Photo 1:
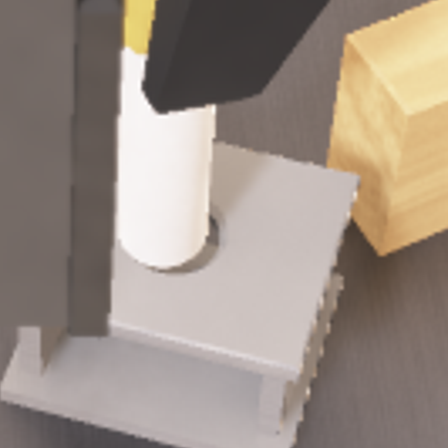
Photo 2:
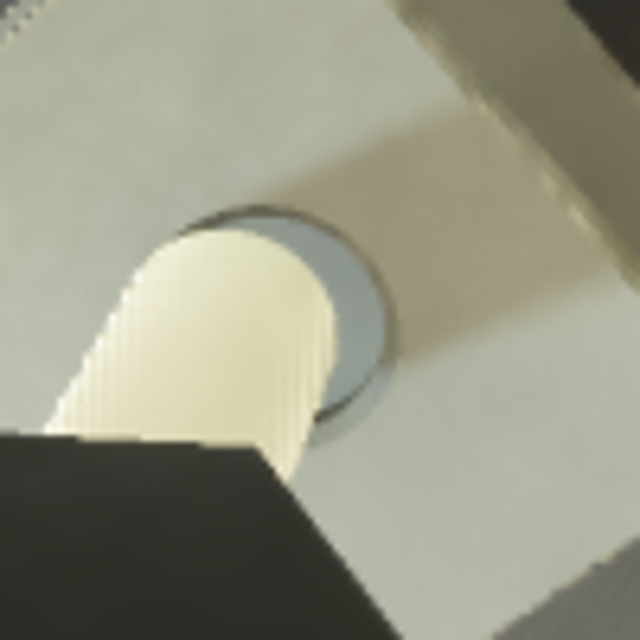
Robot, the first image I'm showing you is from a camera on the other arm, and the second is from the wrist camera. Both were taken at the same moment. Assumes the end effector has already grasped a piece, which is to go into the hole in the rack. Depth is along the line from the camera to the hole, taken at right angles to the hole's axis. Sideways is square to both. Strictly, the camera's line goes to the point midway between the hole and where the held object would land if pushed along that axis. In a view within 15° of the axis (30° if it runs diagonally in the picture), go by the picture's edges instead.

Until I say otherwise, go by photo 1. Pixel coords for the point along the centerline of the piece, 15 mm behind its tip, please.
x=165, y=160

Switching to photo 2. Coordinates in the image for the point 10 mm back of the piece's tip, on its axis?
x=193, y=406

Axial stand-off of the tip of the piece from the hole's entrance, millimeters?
0.2 mm

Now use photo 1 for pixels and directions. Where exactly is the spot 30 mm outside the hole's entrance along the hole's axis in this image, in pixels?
x=182, y=72

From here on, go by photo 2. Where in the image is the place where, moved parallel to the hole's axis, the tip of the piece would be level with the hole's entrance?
x=232, y=326

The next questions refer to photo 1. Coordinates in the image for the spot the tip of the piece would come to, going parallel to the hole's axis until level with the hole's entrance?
x=162, y=236

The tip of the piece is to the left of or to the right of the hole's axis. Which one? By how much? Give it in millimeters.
Left, 1.6 mm

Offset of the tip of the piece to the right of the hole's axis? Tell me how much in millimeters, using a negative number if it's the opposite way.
-1.6

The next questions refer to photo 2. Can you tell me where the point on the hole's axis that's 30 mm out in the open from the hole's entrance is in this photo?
x=143, y=606

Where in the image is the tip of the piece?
x=231, y=327

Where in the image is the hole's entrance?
x=266, y=332

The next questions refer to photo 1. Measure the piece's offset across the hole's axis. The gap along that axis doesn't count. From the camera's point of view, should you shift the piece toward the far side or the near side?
The far side

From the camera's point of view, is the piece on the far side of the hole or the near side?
The near side

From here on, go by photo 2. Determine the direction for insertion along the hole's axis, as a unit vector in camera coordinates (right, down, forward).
[0.24, -0.47, 0.85]

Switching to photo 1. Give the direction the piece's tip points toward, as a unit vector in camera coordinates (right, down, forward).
[0.05, 0.51, 0.86]

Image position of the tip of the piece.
x=162, y=235

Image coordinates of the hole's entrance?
x=175, y=231

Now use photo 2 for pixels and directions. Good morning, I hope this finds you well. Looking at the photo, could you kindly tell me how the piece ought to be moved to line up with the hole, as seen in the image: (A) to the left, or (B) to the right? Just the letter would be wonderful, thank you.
B

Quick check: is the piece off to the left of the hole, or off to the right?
It's off to the left.
